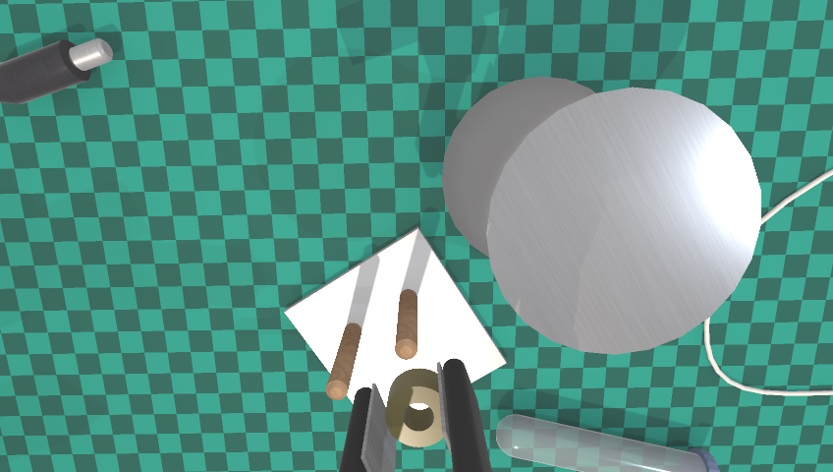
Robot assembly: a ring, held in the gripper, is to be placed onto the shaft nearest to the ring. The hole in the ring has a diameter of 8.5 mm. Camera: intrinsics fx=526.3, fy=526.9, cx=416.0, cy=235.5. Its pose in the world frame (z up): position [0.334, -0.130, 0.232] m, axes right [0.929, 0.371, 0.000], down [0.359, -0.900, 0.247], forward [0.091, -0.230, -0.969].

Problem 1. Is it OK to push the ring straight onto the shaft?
Not yet. Swing the ring's back end 2° right and 2° to the far side, pivoting on its leading end. Shift the ring 4.6 mm left and 1.9 mm to the far side. Then push it straight on.
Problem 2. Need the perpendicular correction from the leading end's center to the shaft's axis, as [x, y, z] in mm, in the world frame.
[-3.6, -3.4, 0.0]
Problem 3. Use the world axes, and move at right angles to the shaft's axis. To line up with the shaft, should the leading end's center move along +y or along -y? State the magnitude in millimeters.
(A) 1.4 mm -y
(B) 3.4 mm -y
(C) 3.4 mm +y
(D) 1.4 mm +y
B
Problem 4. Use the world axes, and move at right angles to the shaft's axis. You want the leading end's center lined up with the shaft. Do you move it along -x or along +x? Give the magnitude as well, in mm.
-x, 3.6 mm
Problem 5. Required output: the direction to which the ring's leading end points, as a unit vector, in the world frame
[0.05, -0.02, -1.00]
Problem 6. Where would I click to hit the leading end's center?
x=419, y=396
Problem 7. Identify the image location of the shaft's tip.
x=406, y=351
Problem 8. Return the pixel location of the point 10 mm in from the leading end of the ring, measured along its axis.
x=418, y=414
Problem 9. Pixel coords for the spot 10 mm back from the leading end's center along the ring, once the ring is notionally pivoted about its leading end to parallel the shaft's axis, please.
x=420, y=416
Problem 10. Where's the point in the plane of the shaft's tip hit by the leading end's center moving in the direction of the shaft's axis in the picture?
x=419, y=347
